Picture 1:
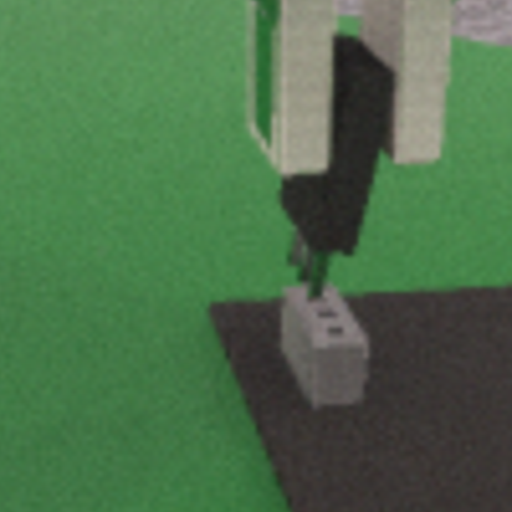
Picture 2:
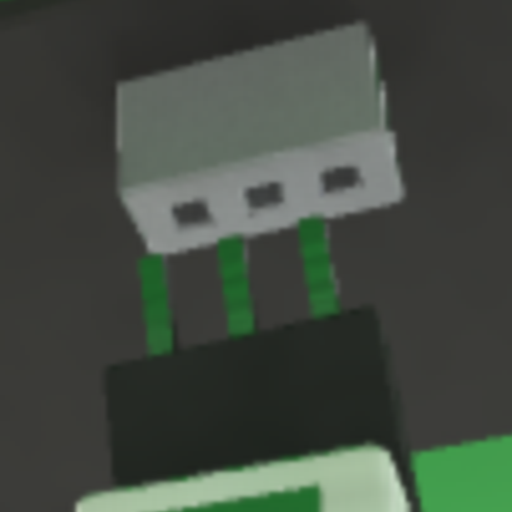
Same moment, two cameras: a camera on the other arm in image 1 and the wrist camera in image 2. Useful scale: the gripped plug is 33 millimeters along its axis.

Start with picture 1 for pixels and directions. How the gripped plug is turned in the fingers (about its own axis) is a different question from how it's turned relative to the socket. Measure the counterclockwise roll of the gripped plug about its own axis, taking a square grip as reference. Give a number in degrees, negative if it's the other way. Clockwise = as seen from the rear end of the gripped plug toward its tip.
0.1
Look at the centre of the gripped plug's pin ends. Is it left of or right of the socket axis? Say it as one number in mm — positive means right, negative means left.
-3.5
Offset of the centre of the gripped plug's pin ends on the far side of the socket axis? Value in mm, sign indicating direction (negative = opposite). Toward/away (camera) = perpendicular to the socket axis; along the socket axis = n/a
-2.9
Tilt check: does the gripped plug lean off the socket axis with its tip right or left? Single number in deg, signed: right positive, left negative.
-7.4
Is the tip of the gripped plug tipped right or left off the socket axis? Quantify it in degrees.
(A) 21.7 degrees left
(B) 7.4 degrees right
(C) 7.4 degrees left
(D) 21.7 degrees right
C
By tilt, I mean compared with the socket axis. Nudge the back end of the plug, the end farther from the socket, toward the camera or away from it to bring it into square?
Toward the camera
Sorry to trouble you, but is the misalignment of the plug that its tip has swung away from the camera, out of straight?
No
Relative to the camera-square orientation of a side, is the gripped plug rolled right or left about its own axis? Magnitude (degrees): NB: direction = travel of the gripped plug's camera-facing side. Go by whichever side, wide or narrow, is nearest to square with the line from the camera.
Hard to tell from this view: somewhere between 5.0 degrees right and 34.0 degrees right. I'd look again from closer, or from another side.
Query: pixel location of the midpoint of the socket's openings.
(325, 312)
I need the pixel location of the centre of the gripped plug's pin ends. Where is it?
(303, 280)
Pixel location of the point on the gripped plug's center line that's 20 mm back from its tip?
(334, 143)
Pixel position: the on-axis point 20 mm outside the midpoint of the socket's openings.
(337, 181)
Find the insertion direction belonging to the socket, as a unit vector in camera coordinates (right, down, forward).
[-0.09, 0.88, 0.46]
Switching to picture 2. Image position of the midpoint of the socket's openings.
(264, 199)
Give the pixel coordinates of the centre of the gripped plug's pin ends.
(231, 242)
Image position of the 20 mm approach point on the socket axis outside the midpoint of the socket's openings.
(296, 465)
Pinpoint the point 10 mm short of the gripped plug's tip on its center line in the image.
(252, 389)
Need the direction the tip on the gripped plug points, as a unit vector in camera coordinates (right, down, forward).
[-0.11, -0.90, 0.41]
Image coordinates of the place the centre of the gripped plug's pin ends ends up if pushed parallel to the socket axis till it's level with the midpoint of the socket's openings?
(223, 166)
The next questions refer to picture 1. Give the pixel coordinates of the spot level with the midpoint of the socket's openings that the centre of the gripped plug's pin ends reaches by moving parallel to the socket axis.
(299, 319)
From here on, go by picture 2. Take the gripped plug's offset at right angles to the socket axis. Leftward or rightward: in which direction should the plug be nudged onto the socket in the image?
Rightward
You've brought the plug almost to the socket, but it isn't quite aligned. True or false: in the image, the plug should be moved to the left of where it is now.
False
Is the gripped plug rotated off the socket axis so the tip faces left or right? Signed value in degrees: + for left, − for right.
1.8
